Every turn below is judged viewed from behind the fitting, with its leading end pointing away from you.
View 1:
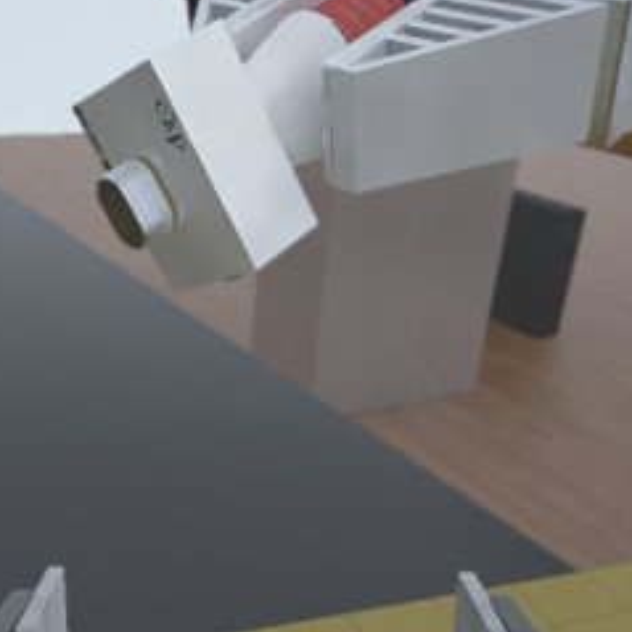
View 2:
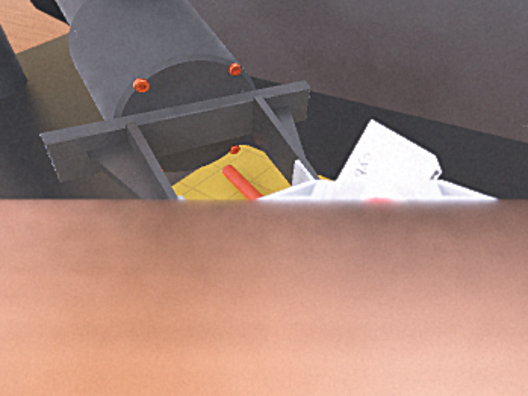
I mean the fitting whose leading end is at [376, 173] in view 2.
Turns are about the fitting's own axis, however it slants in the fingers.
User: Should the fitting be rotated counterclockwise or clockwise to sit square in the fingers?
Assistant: counterclockwise

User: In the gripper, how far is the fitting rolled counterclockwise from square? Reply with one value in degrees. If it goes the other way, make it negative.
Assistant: -29.9
